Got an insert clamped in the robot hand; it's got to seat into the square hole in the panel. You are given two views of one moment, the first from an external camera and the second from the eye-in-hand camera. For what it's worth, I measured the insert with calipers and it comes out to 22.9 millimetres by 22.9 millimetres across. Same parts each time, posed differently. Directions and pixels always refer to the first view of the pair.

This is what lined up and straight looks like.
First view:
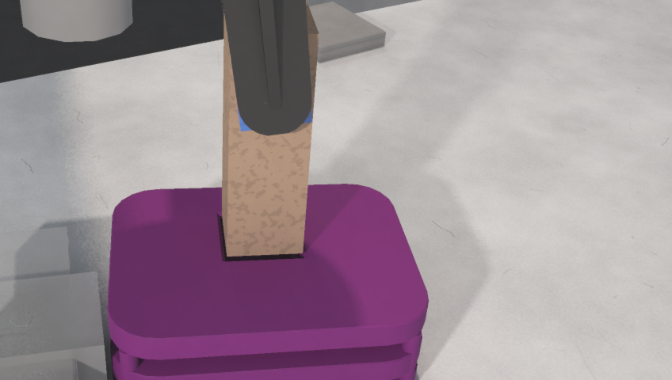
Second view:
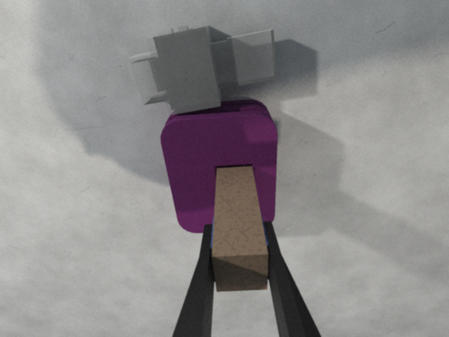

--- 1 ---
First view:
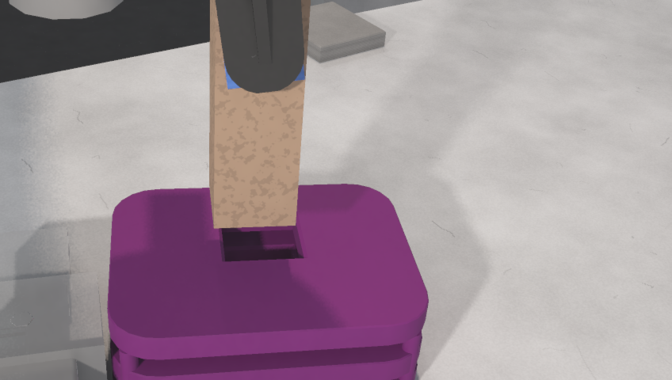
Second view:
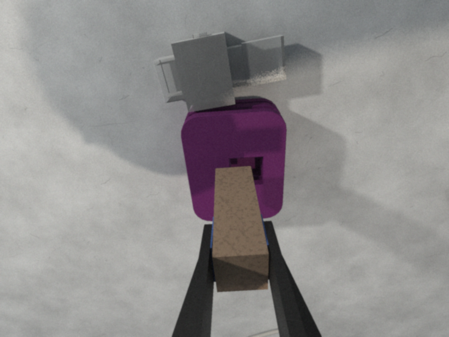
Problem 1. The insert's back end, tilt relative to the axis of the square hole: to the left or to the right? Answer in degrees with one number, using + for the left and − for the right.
0

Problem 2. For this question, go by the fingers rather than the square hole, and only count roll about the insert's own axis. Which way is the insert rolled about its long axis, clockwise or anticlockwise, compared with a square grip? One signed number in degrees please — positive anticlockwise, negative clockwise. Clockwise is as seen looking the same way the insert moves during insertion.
0

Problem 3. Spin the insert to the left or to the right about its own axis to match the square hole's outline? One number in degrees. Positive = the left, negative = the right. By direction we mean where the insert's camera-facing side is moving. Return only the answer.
0

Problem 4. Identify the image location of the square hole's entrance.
(261, 234)

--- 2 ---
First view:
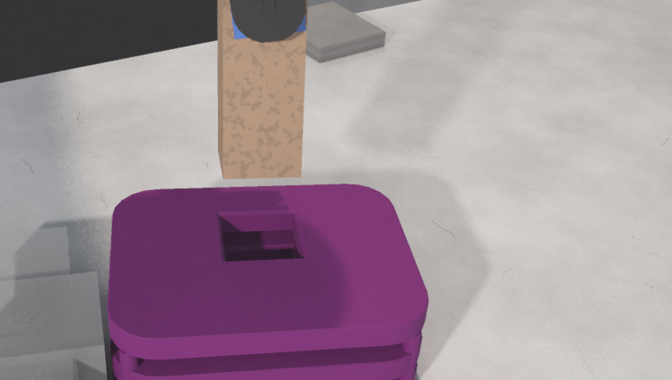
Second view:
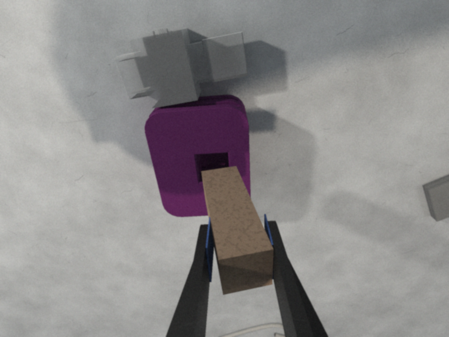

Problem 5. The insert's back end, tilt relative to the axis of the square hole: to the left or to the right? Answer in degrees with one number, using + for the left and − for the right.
1

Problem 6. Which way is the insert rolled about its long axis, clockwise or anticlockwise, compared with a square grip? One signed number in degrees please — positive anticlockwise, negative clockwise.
0

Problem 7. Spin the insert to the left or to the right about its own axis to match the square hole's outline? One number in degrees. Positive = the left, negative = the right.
0

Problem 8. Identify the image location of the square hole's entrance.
(261, 234)
